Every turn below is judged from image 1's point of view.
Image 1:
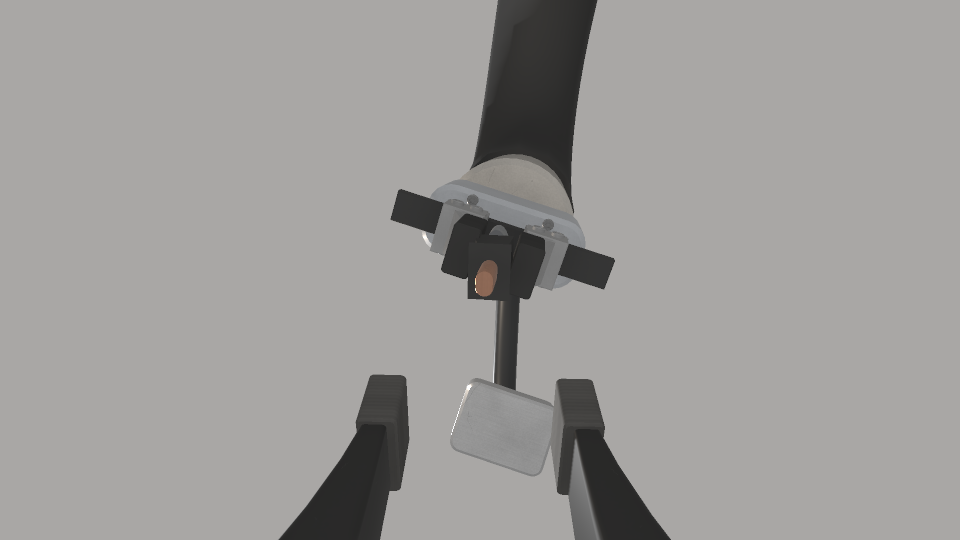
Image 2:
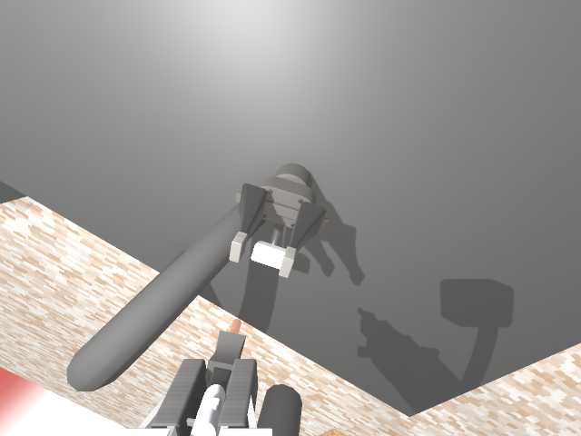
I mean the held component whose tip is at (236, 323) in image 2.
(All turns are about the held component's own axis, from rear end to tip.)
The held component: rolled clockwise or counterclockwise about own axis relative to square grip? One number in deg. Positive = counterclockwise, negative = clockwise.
+15
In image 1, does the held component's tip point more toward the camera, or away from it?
toward
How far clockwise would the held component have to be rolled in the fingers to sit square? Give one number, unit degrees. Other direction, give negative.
+15
